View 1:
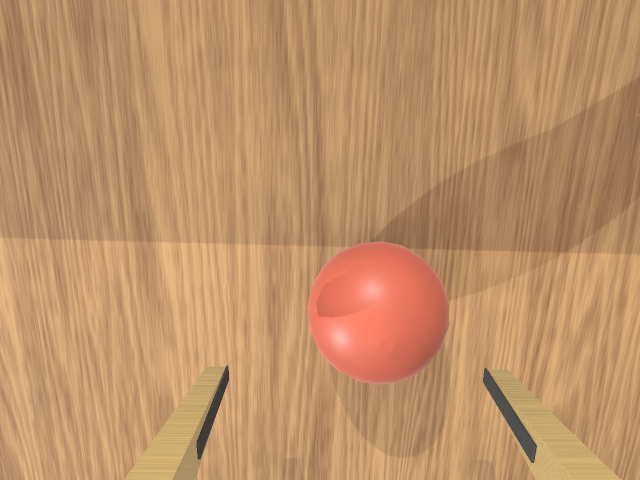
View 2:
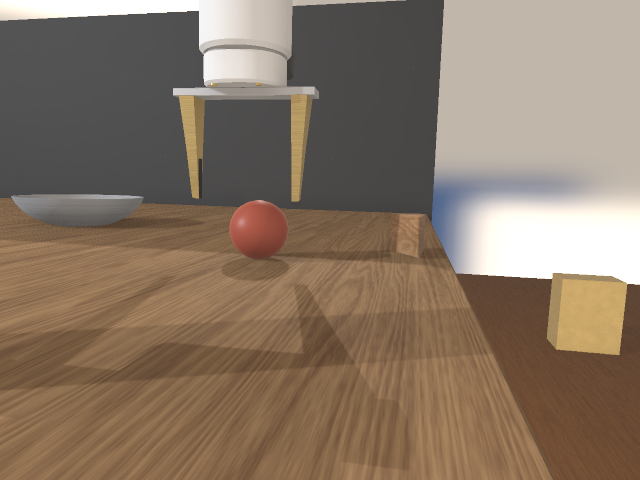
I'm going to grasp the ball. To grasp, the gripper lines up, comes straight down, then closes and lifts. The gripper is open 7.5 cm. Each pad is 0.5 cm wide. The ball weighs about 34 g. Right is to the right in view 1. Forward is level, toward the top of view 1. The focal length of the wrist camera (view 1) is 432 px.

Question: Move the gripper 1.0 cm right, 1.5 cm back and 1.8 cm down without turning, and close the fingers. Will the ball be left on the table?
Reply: Yes.
